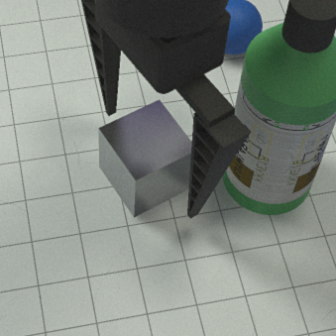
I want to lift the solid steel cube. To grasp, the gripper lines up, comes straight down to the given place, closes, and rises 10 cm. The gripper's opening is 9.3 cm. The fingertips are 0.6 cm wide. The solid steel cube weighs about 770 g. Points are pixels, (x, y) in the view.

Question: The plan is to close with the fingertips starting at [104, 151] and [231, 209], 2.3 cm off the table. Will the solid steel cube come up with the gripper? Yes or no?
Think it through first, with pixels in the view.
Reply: Way in: a finger hits the solid steel cube at [106, 127].
Answer: No
